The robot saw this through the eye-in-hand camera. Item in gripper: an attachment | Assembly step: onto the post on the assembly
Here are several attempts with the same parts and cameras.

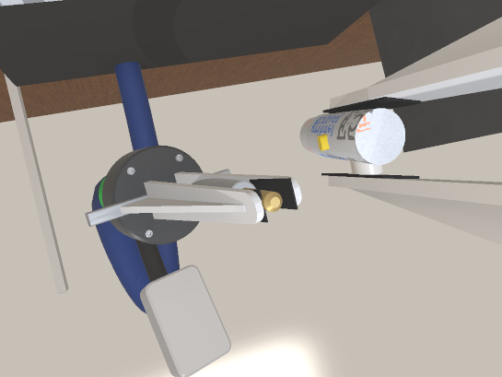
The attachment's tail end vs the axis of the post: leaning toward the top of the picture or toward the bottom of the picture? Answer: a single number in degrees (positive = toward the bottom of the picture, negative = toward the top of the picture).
5
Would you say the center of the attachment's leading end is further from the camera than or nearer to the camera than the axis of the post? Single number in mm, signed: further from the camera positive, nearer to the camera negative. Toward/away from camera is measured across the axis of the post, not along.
17
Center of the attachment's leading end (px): [316, 135]
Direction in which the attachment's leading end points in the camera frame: [-0.26, -0.10, 0.96]

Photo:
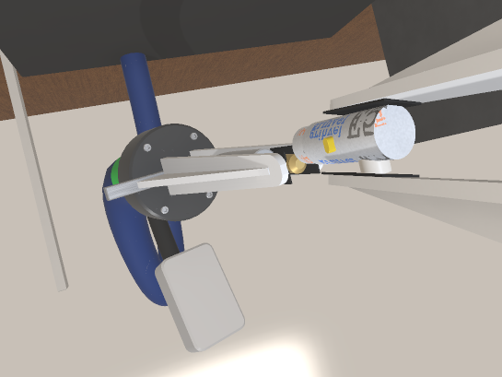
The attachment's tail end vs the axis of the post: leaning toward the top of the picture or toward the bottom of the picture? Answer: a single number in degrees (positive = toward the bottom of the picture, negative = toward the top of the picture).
-2
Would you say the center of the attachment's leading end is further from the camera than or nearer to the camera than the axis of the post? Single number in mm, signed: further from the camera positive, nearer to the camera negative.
4
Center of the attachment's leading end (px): [307, 145]
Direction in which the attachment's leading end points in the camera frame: [-0.44, 0.02, 0.90]

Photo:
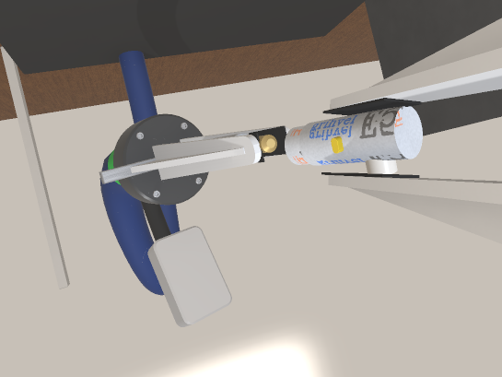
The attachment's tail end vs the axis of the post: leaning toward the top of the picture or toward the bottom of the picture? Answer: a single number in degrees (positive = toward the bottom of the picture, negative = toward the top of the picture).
-2
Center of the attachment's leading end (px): [297, 146]
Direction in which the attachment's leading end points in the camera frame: [-0.64, 0.04, 0.76]

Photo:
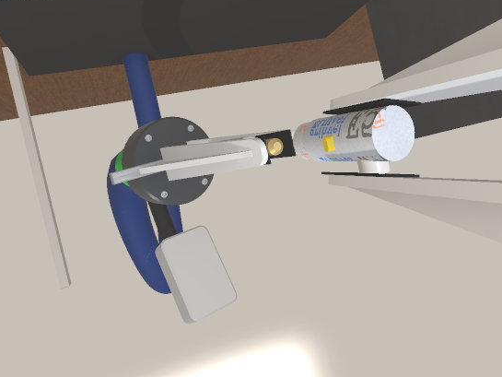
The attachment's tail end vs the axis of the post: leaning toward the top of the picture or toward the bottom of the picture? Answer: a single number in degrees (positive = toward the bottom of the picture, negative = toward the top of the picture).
0
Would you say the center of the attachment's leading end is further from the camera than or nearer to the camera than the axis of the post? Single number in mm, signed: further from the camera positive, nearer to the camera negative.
-1
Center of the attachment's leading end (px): [308, 141]
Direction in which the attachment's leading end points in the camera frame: [-0.42, -0.03, 0.91]

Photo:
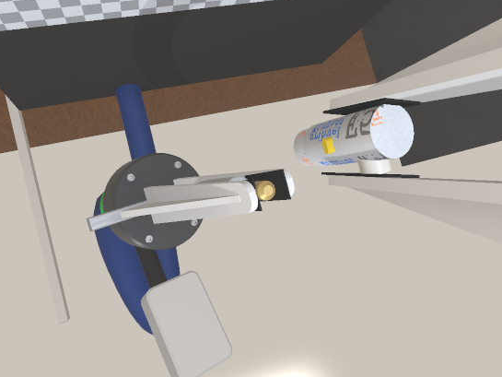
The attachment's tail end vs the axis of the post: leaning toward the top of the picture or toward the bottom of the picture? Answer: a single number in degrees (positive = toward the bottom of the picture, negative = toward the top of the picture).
0
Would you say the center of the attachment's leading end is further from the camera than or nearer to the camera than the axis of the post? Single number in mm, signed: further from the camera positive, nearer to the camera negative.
16
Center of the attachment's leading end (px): [309, 147]
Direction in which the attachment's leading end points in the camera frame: [-0.41, 0.04, 0.91]

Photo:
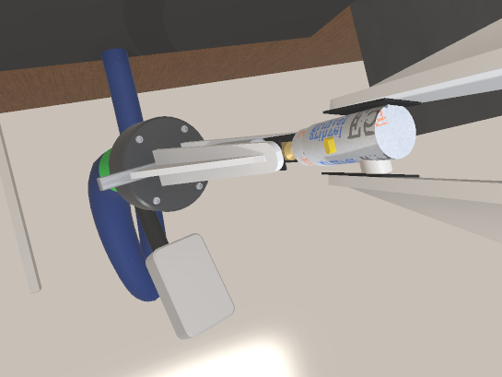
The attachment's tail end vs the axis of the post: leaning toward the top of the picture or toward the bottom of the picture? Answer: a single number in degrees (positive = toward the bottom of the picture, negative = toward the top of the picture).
-4
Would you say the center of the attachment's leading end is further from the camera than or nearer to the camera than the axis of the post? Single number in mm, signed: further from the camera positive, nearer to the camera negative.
-1
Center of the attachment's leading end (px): [307, 146]
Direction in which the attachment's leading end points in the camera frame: [-0.45, 0.04, 0.89]

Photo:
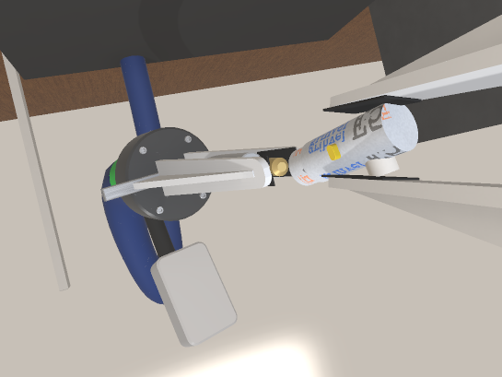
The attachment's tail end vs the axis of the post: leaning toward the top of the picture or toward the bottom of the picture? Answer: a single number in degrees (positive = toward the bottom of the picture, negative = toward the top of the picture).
-16
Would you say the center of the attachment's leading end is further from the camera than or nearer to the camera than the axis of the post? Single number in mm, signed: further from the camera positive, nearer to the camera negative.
2
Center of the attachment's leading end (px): [303, 167]
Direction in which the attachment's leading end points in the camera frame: [-0.53, 0.26, 0.81]

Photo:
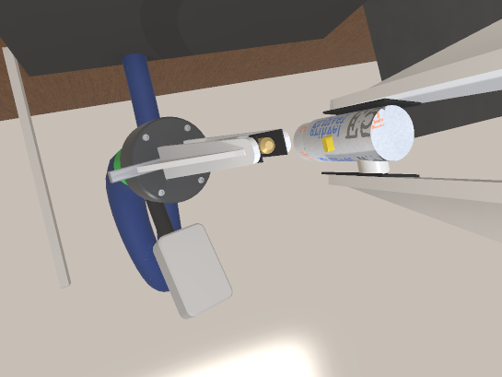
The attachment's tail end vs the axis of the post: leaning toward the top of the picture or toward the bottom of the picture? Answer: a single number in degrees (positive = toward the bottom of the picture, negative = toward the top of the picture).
0
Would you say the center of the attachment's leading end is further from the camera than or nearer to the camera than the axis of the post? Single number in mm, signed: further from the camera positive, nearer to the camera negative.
0
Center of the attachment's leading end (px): [309, 141]
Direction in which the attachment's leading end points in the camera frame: [-0.41, -0.02, 0.91]
